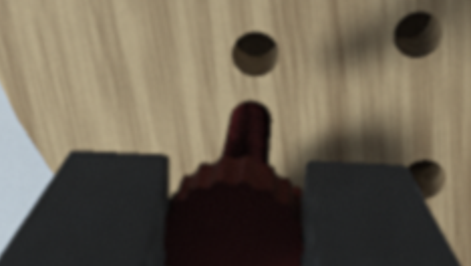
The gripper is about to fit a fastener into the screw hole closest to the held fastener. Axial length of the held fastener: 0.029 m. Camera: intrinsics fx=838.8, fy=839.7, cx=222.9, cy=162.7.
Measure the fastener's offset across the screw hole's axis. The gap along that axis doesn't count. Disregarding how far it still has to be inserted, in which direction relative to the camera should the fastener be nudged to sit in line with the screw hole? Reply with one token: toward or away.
toward
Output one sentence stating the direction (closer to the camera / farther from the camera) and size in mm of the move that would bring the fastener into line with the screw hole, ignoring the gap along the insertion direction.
Move it 4 mm closer to the camera.
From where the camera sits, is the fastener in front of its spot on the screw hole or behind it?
behind
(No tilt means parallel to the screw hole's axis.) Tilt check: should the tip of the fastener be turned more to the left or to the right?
left
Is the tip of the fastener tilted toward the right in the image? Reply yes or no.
yes
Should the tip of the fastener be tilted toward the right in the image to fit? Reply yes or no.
no
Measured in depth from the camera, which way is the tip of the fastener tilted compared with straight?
Away from the camera
